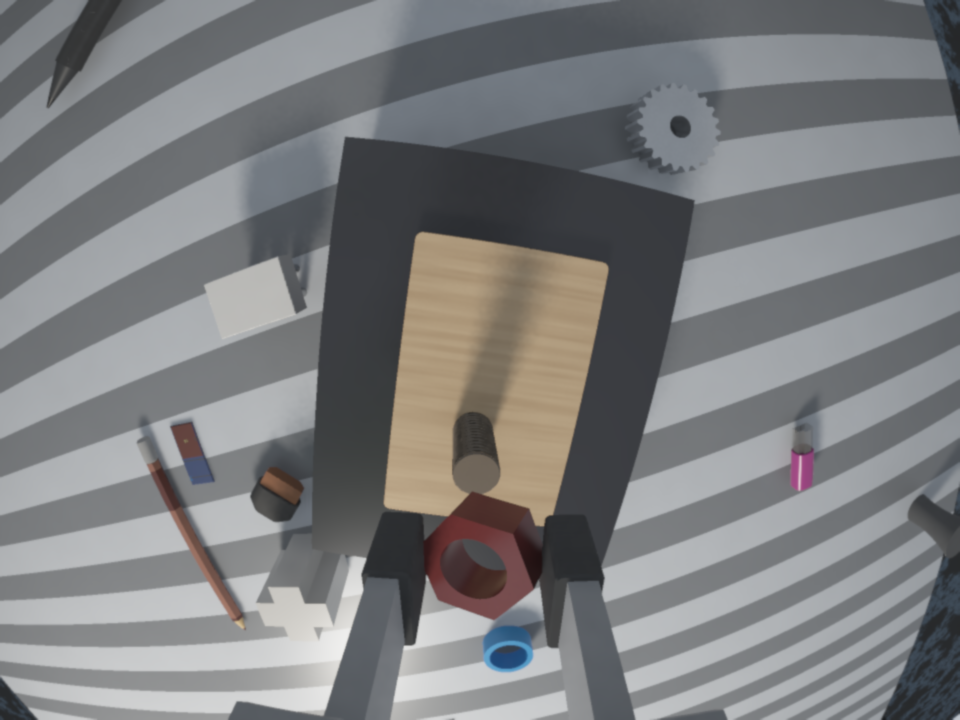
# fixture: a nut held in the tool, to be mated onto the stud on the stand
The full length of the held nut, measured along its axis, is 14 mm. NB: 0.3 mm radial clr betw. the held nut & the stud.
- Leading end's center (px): (492, 542)
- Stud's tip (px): (476, 474)
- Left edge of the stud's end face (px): (453, 476)
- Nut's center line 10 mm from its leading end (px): (478, 562)
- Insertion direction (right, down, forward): [-0.03, -0.27, 0.96]
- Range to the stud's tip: 16.2 cm
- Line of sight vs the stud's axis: 28°
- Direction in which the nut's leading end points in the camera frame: [0.36, -0.18, 0.91]
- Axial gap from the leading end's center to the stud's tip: 37.4 mm
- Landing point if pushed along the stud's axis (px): (484, 474)
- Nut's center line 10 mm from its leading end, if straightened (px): (495, 566)

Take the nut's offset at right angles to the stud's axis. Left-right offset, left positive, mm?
-2.6 mm

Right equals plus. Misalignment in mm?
2.6 mm

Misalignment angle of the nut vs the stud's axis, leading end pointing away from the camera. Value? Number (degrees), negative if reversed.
+7

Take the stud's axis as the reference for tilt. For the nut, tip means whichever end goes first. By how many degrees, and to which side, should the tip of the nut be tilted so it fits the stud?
23° to the left

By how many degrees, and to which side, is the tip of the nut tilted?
23° to the right
